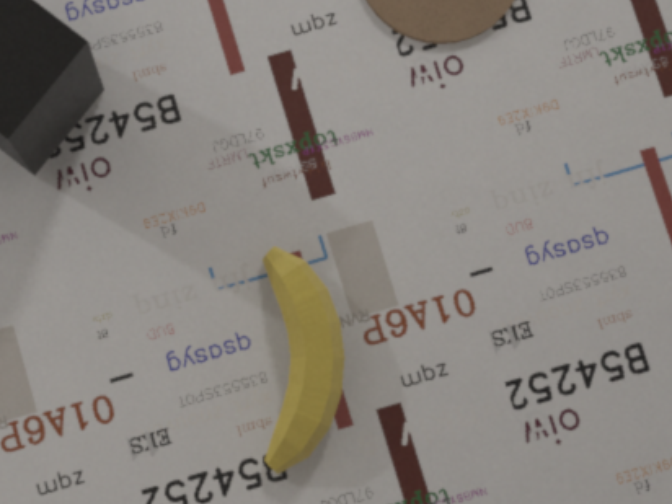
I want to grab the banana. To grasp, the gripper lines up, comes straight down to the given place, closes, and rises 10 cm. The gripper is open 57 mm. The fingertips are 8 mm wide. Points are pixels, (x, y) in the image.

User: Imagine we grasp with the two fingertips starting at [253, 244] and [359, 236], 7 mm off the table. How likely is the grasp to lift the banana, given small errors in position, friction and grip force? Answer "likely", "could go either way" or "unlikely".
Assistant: unlikely
